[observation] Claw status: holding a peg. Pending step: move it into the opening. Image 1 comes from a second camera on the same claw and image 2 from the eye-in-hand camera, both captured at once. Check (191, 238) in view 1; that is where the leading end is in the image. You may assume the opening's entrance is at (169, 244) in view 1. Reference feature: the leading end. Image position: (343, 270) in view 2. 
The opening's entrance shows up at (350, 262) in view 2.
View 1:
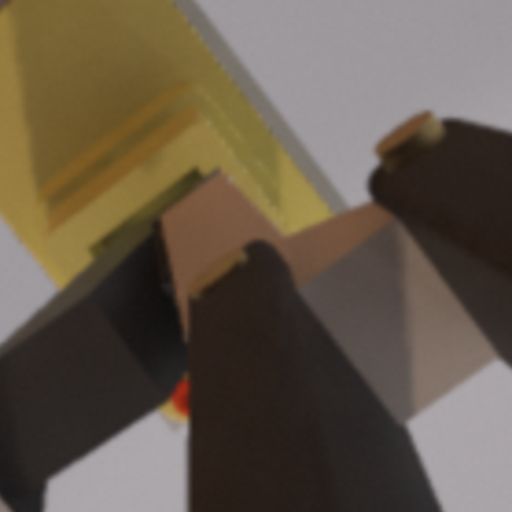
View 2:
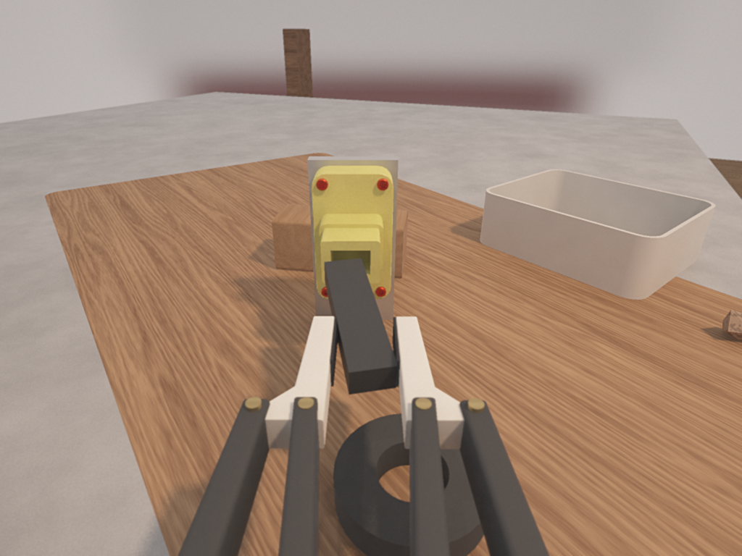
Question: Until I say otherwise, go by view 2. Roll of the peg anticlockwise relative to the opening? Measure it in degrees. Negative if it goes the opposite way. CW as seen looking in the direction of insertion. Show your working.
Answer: Across its leading end, its midline runs from (324, 272) to (361, 268)
Matched to the opening, that would run from (324, 272) to (361, 268)
So it's rolled about 0°
=> 0

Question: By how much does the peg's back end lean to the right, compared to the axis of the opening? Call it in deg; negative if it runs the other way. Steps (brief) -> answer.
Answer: Leading end at (343, 270)
50 mm back along its center line: (364, 347)
If it were straight, that would be at (337, 332)
The difference has a component of 28.0 px to the right
At about 2.75 px/mm, that's 28.0 / 2.75 = 10.2 mm
Its back end leans asin(10.2 / 50) = 12° that way, so its leading end points to the left
=> 12

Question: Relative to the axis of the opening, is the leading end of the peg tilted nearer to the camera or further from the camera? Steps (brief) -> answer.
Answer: If it were straight, the peg would be seen about 27° from end-on
It's seen about 36° from end-on
Its back end leans 36 - 27 = 9° further from the camera, so its leading end points nearer to the camera
=> nearer

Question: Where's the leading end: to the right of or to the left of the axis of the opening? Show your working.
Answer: Leading end at (343, 270), opening at (350, 262)
Gap along the axis ≈ 7.0 mm
Pushed straight in, it lands at (343, 263)
Its miss has a component of 7.1 px to the left
Scale that way ≈ 2.15 px/mm
Offset = 7.1 / 2.15 = 3.3 mm
=> left

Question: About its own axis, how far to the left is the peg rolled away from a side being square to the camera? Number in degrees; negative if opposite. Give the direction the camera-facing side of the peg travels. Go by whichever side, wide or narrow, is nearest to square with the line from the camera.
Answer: -12

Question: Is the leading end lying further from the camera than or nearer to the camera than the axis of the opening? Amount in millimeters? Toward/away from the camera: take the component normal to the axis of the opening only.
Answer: 0.7 mm further
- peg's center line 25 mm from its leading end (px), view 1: (151, 285)
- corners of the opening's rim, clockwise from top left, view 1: (86, 249), (196, 165), (253, 240), (144, 321)
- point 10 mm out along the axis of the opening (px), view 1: (173, 262)
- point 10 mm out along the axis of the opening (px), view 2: (350, 272)
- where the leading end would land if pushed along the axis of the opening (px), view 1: (187, 227)

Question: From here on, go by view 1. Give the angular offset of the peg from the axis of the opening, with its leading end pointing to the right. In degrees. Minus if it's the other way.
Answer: 14

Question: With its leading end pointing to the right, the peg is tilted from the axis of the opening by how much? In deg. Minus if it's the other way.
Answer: 14

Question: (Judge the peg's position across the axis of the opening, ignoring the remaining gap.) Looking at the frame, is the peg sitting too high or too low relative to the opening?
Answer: Too high

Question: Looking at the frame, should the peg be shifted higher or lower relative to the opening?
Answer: Lower
